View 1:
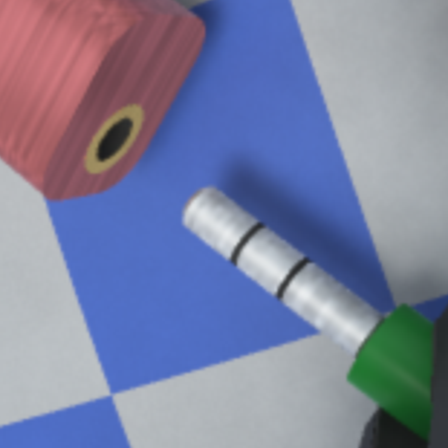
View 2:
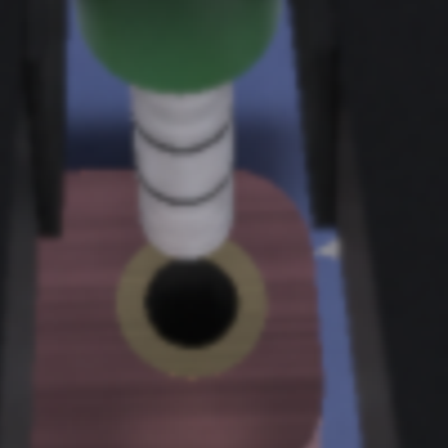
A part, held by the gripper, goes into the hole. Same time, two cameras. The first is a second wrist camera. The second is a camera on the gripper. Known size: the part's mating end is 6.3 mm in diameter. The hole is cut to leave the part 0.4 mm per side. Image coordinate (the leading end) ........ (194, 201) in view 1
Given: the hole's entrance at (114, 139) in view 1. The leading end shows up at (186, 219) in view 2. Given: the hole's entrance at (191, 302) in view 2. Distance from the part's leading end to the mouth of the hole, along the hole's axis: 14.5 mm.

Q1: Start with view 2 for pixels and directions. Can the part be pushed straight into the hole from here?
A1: Yes. It's lined up and straight, so slide it straight in.
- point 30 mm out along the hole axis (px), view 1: (285, 273)
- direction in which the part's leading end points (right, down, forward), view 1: [-0.80, -0.57, 0.19]
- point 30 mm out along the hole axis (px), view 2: (184, 112)
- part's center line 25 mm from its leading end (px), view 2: (179, 42)
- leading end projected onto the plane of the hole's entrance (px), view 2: (190, 304)
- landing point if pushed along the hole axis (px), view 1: (114, 138)
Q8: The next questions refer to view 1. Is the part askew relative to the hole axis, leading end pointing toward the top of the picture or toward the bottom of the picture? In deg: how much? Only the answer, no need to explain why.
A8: 0 deg
